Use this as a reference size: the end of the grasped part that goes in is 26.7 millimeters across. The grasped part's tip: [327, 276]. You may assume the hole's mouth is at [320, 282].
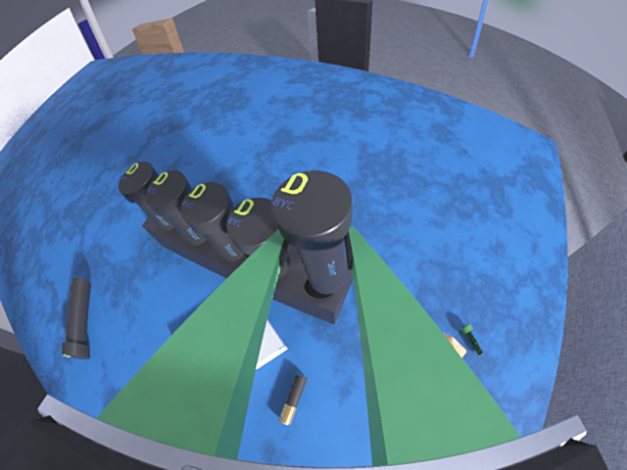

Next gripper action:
Tilt the grasped part's tail end 3° to the right, pivoting on its leading end. Move the grasped part 5.6 mm to the left and 3.1 mm away from the viewer. Then push it straight in.
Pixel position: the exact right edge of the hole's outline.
[337, 280]
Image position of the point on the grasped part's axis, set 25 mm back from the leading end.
[324, 261]
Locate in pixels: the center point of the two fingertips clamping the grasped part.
[318, 229]
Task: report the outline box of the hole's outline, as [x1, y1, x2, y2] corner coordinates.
[303, 266, 337, 298]
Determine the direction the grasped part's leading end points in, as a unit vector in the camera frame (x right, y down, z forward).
[0.10, 0.49, 0.87]
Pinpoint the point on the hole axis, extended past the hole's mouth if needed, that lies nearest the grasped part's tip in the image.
[319, 272]
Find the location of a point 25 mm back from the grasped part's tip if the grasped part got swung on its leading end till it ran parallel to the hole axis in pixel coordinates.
[326, 261]
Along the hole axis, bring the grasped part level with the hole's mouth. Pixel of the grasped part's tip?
[328, 285]
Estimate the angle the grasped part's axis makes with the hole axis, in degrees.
3
